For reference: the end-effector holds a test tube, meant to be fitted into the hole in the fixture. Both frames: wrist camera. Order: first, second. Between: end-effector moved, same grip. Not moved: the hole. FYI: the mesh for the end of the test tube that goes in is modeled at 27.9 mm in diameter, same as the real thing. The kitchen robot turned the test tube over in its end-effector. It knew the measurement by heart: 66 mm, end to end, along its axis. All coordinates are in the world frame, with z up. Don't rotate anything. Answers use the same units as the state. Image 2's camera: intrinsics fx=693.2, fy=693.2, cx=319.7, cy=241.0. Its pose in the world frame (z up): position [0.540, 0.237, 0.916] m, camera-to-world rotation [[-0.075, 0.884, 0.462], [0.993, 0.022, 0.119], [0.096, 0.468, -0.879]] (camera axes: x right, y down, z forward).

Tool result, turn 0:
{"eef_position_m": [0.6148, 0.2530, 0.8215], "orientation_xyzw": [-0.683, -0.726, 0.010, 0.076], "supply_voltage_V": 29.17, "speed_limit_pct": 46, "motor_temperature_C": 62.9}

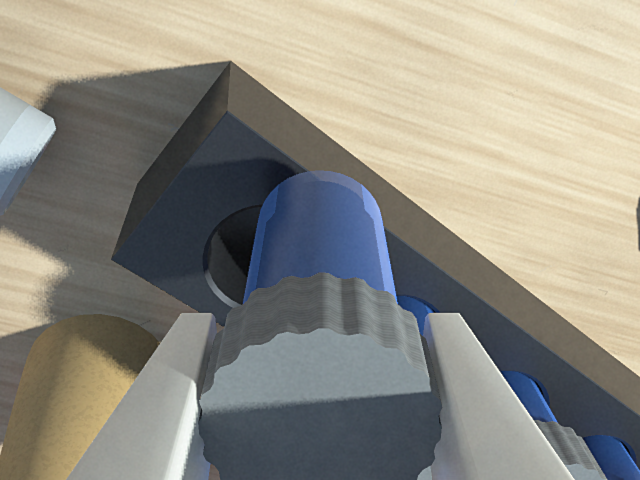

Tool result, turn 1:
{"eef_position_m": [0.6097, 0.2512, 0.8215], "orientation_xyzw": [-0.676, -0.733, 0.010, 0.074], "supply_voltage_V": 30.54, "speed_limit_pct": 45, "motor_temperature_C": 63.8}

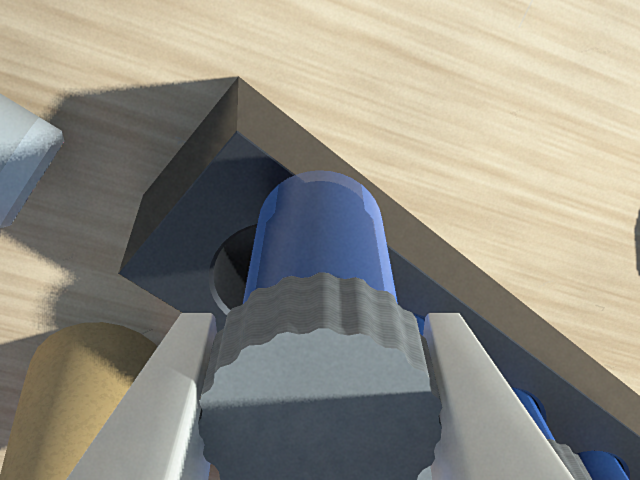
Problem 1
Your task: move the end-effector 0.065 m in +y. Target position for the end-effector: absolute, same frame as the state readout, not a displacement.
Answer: [0.6097, 0.3162, 0.8215]
